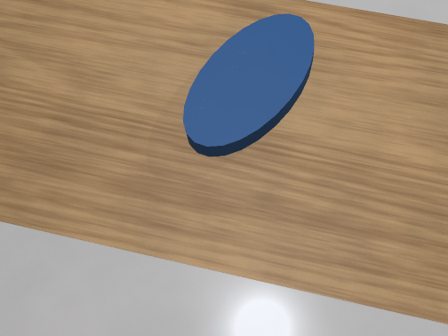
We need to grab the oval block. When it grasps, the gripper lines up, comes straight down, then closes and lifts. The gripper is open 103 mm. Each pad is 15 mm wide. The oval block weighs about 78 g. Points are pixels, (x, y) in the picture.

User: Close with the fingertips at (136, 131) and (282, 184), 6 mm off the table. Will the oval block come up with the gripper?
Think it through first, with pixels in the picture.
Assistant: Way in: clear.
The fingers overlap it by 8 mm from their tips.
They meet a corner or a slope.
That's too steep for friction to hold.
Answer: No
